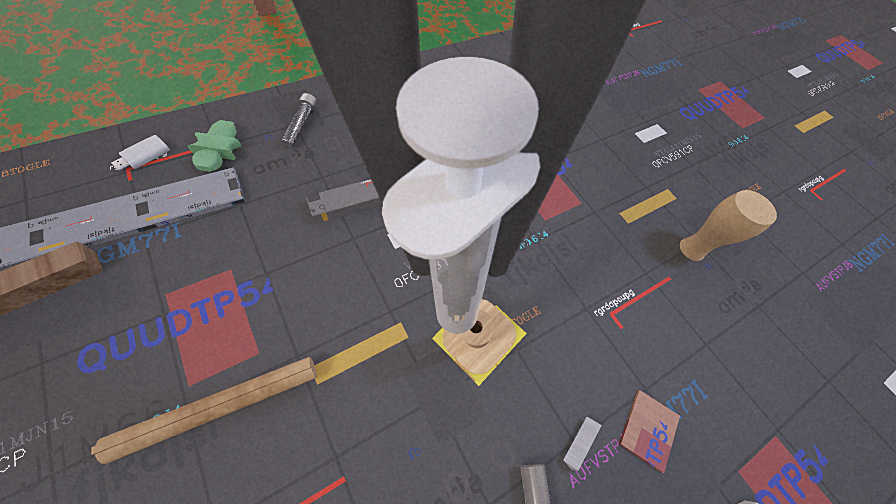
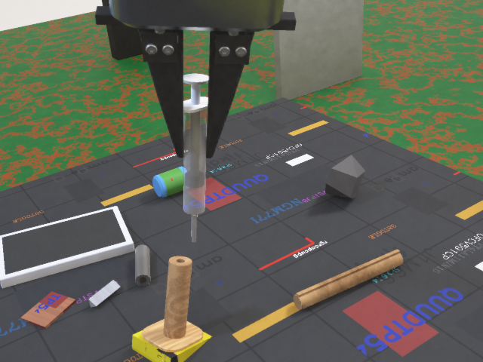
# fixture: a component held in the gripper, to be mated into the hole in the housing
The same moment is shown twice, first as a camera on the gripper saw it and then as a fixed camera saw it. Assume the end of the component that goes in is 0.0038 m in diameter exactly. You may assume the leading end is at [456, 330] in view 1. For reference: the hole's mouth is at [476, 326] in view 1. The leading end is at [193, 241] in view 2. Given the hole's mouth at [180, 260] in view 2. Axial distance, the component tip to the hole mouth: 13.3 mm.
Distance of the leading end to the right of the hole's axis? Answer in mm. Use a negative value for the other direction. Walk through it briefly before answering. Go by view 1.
Leading end at [456, 330], hole at [476, 326]
Gap along the axis ≈ 13.3 mm
Pushed straight in, it lands at [458, 332]
Its miss has a component of 17.8 px to the left
Scale that way ≈ 2.4 px/mm
Offset = 17.8 / 2.4 = 7.4 mm
Answer: -7.4
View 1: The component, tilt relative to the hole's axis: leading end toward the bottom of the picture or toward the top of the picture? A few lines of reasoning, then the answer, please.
Leading end at [456, 330]
50 mm back along its center line: [458, 283]
If it were straight, that would be at [443, 315]
The difference has a component of 32.5 px toward the top of the picture
At about 3.95 px/mm, that's 32.5 / 3.95 = 8.2 mm
Its tail end leans asin(8.2 / 50) = 9° that way, so its leading end points toward the bottom of the picture
Answer: Down
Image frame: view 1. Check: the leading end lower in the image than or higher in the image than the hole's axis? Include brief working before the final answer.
Leading end at [456, 330], hole at [476, 326]
Gap along the axis ≈ 13.3 mm
Pushed straight in, it lands at [458, 332]
Its miss has a component of 5.3 px toward the bottom of the picture
Scale that way ≈ 2.45 px/mm
Offset = 5.3 / 2.45 = 2.2 mm
Answer: Lower
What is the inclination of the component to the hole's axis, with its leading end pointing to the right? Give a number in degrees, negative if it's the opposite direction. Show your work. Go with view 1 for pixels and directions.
Leading end at [456, 330]
50 mm back along its center line: [458, 283]
If it were straight, that would be at [443, 315]
The difference has a component of 14.9 px to the right
At about 3.95 px/mm, that's 14.9 / 3.95 = 3.8 mm
Its tail end leans asin(3.8 / 50) = 4° that way, so its leading end points to the left
Answer: -4
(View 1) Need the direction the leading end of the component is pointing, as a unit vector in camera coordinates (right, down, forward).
[0.01, 0.43, 0.90]
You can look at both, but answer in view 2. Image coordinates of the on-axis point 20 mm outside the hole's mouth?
[183, 231]
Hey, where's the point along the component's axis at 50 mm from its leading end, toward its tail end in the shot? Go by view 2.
[194, 170]
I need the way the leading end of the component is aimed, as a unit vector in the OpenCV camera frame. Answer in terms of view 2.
[-0.04, 0.89, 0.45]
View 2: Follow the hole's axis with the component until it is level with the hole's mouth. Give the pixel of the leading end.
[192, 260]
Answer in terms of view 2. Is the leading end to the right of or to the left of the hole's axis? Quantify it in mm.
Right, 7.3 mm
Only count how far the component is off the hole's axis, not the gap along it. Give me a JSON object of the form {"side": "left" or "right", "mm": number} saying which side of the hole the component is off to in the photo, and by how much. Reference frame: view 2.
{"side": "right", "mm": 7.3}
